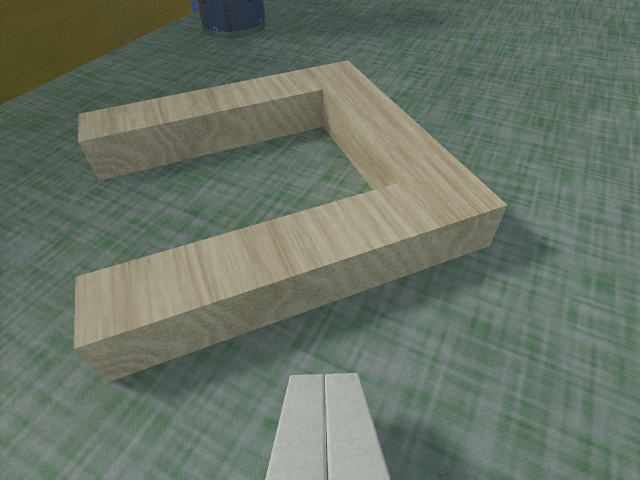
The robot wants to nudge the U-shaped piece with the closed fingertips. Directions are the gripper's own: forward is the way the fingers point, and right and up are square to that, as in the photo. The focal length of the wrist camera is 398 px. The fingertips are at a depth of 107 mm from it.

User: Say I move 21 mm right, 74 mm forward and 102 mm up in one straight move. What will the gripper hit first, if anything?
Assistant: The U-shaped piece

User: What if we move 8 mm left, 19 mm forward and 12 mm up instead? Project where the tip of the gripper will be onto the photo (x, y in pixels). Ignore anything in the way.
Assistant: [298, 338]
